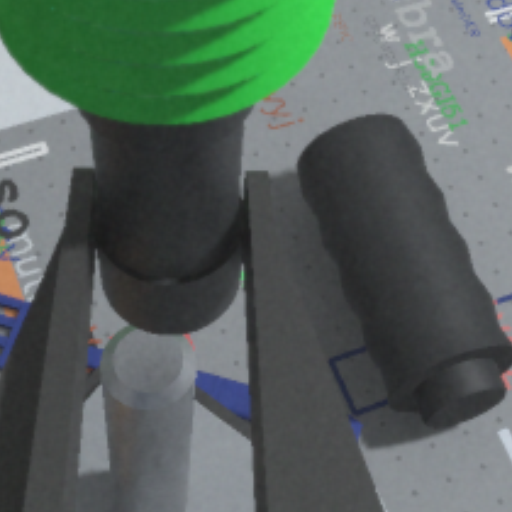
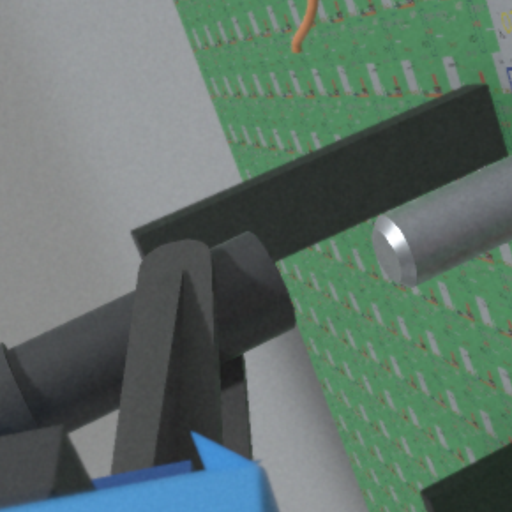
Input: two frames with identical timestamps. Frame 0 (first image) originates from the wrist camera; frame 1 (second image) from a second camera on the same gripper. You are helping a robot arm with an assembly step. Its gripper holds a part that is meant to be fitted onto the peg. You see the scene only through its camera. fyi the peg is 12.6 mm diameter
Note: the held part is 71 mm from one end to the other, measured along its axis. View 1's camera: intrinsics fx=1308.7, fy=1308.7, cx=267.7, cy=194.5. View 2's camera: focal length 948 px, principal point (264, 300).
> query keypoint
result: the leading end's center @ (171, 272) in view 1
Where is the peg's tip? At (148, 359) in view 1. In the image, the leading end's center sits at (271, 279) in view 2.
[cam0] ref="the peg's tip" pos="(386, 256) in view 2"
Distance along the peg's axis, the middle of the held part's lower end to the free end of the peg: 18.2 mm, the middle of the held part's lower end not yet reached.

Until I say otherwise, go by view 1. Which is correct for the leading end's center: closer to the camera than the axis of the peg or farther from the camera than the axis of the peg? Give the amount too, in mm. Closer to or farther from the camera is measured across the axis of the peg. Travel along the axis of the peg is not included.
3 mm farther

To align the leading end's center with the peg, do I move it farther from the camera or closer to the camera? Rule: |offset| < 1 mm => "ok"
closer
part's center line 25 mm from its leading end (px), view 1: (168, 161)
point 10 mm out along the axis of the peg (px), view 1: (147, 327)
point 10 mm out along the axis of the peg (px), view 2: (330, 282)
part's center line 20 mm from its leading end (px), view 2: (154, 335)
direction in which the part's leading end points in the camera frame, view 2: [0.89, -0.43, 0.18]
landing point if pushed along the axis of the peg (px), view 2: (373, 232)
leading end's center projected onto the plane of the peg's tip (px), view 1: (169, 335)

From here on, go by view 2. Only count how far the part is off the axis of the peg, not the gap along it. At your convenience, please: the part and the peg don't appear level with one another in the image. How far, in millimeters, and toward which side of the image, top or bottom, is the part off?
Toward the top, 4 mm
